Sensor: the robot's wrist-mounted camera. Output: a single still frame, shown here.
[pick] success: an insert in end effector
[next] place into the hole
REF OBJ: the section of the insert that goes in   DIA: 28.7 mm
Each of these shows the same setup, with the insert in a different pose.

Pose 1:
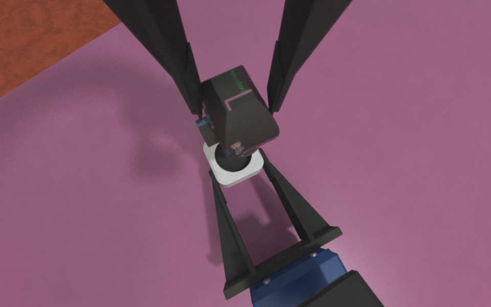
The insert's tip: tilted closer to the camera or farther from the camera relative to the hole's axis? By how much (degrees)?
farther, 2°
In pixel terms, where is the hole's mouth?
[233, 153]

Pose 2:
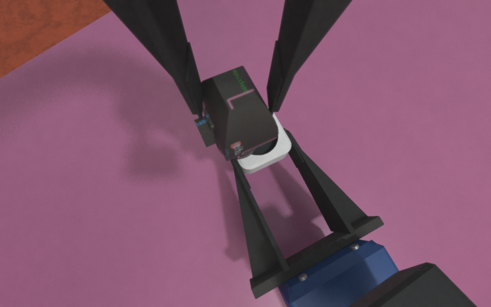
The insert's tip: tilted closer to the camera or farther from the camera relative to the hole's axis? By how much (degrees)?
0°
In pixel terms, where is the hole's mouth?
[257, 135]

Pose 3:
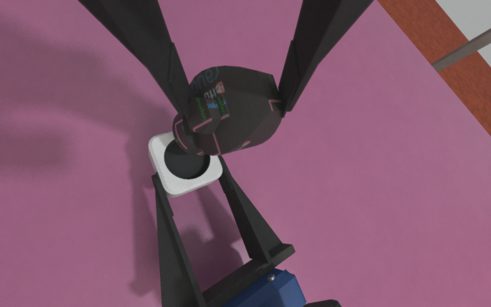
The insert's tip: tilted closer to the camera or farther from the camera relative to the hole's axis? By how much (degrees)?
closer, 10°
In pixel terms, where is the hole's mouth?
[188, 157]

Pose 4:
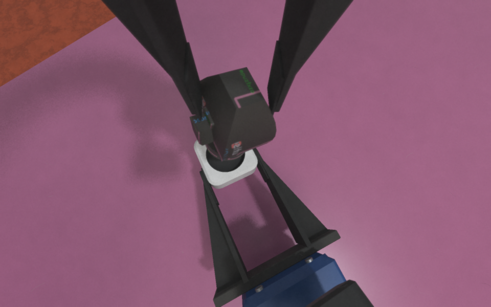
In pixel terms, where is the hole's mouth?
[225, 153]
